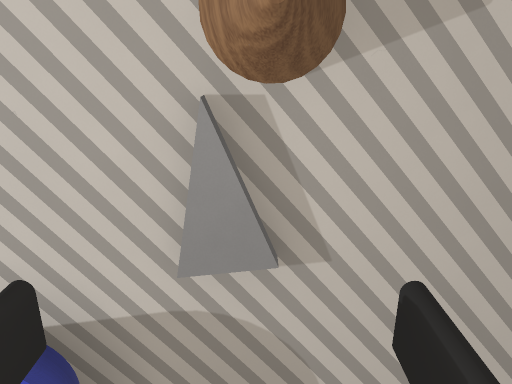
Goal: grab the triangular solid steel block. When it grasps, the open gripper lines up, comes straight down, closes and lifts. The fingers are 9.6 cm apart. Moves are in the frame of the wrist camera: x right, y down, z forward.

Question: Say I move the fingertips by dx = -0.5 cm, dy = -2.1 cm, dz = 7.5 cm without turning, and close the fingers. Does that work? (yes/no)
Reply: yes

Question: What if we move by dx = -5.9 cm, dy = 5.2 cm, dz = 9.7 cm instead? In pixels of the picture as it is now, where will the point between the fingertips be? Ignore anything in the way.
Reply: (125, 353)

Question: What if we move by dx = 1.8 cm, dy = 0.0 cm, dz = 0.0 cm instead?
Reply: (285, 314)
